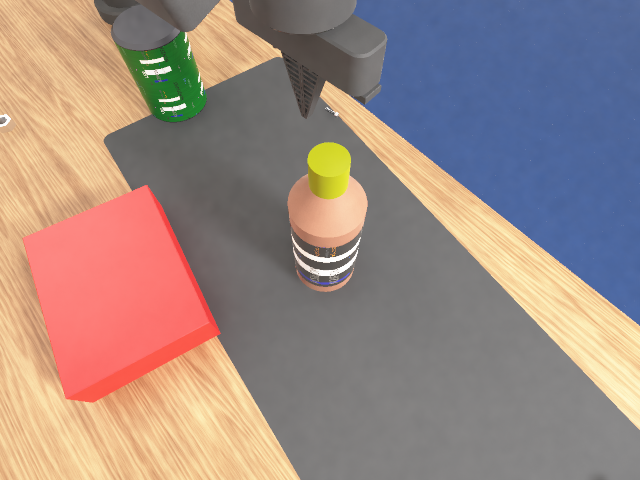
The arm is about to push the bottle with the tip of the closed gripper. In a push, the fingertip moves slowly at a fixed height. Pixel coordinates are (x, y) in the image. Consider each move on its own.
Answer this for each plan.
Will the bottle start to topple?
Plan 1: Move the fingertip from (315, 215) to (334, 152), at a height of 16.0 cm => Yes
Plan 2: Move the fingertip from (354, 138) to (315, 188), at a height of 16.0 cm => Yes
